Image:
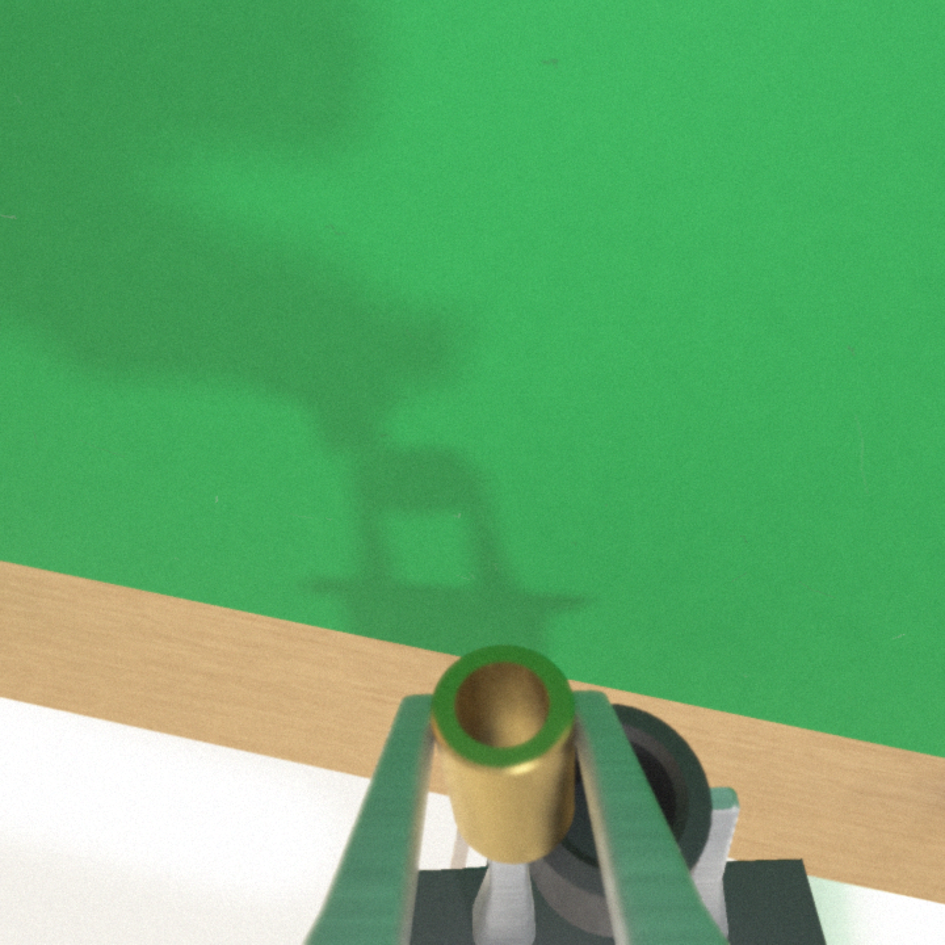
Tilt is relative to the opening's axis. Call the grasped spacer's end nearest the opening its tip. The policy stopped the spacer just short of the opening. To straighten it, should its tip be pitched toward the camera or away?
Its tip should be pitched away from the camera.

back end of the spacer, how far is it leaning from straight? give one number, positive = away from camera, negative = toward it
+6°

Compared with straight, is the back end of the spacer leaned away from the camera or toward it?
Away from the camera

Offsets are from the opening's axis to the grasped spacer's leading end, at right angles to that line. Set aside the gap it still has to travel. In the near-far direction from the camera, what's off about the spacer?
It's too near the camera.

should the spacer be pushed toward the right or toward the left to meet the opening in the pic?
toward the right

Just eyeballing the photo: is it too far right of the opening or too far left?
It's too far left.
